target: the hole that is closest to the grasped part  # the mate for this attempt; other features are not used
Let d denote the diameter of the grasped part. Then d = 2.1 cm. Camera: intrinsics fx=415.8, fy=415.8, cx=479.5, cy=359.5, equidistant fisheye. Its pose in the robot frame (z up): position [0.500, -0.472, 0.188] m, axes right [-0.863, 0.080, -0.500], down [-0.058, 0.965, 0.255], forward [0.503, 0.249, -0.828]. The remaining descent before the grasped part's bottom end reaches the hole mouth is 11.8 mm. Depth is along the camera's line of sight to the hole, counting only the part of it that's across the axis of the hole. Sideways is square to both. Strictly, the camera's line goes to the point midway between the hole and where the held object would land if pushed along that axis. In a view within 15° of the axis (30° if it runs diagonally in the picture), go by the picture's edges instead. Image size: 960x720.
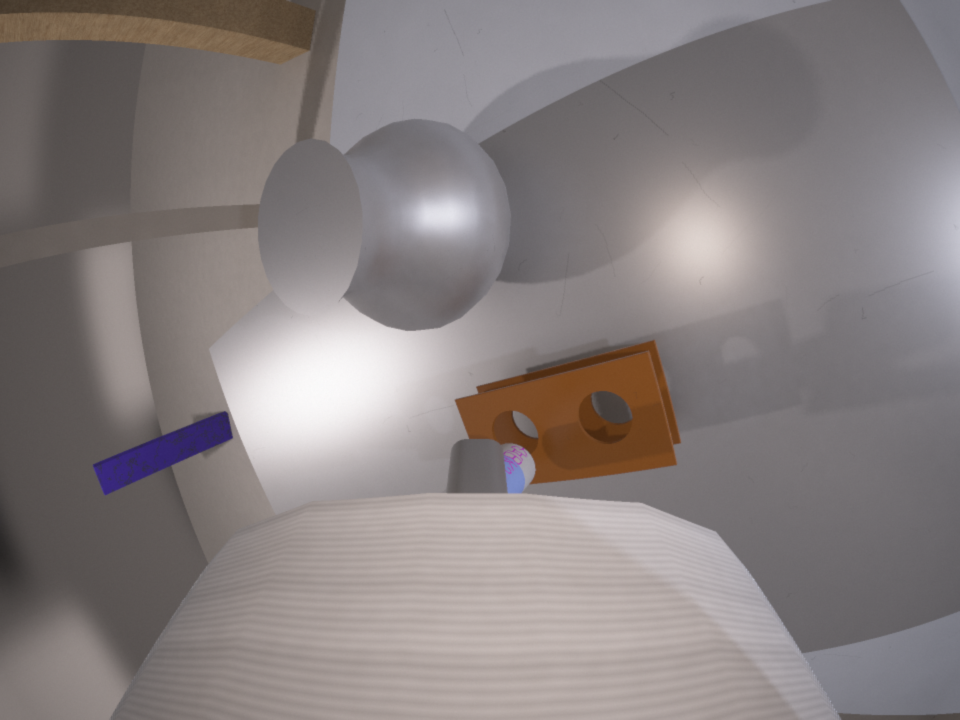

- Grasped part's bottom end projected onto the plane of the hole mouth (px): (523, 453)
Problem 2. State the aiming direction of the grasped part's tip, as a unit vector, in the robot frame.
[0.08, 0.11, -0.99]
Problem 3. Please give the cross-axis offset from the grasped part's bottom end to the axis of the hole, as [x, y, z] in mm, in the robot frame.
[4.2, -9.1, 0.0]
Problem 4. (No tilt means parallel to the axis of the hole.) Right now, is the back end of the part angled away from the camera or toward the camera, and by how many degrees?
Toward the camera, 8 degrees
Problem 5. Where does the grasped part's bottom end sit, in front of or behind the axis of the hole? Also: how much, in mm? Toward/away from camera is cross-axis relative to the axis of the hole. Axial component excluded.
Behind, 4.0 mm
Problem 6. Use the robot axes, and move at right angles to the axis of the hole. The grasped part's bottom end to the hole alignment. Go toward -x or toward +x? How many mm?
+x, 4.2 mm
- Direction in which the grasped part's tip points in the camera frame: [0.44, -0.15, 0.89]
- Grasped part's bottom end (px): (512, 465)
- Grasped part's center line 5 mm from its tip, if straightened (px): (507, 471)
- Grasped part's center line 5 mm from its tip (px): (508, 470)
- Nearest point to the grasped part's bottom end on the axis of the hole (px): (502, 445)
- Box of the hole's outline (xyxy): [492, 410, 538, 457]
